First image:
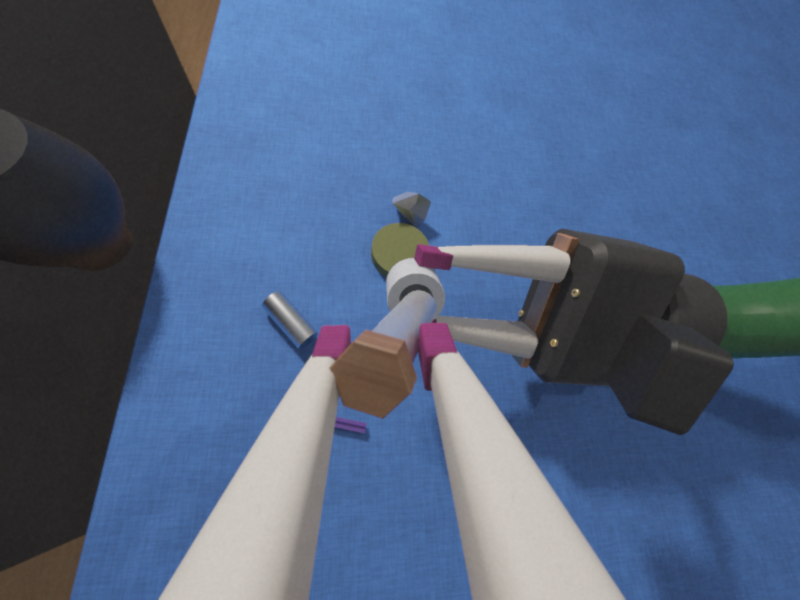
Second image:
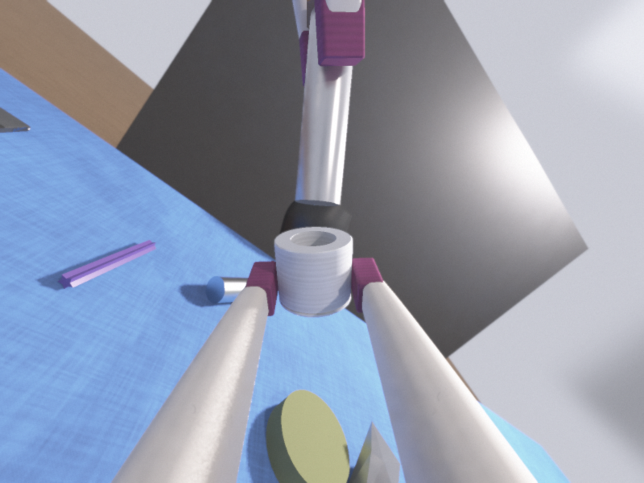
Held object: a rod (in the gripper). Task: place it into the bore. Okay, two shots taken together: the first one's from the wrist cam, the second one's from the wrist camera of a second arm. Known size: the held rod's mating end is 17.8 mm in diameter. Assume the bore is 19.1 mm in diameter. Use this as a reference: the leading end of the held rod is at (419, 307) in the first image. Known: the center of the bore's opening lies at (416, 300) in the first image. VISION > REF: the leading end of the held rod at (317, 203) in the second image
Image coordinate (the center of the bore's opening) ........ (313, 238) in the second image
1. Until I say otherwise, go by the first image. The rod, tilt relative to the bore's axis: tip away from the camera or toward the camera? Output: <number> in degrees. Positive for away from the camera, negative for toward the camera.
14

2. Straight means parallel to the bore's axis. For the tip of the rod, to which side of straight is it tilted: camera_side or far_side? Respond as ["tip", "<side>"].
["tip", "far_side"]

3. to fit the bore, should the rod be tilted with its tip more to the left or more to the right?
left

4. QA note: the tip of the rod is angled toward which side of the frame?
Right

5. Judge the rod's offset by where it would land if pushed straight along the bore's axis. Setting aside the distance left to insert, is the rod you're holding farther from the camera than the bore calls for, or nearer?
Nearer

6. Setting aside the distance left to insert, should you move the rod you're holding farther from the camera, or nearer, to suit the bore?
Farther

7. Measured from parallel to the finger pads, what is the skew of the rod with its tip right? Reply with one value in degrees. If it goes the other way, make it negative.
16

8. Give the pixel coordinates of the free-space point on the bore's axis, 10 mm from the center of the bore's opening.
(418, 307)

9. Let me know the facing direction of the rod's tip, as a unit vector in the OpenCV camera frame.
[0.22, -0.22, 0.95]

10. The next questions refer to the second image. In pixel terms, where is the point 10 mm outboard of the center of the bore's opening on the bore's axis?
(312, 214)

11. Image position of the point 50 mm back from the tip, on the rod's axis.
(328, 74)

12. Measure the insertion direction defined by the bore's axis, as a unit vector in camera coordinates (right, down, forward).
[0.02, 0.94, 0.34]

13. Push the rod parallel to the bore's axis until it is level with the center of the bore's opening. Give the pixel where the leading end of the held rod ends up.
(318, 237)

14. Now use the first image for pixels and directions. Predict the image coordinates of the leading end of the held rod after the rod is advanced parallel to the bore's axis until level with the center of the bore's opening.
(416, 296)
